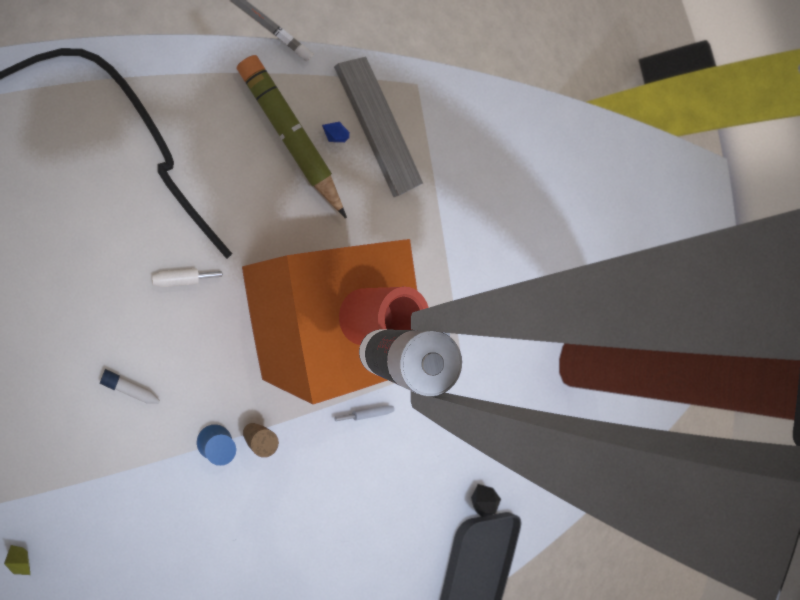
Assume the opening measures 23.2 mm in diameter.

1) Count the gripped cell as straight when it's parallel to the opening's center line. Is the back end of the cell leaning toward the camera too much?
Yes
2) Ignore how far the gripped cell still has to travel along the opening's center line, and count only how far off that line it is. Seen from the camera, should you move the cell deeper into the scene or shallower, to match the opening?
Deeper
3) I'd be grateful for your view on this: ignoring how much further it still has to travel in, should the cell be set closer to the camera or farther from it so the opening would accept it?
farther
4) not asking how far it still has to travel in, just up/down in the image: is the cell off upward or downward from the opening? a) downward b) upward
a
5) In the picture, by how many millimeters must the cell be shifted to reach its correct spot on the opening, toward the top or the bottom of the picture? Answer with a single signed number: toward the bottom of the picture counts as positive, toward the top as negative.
-17 mm
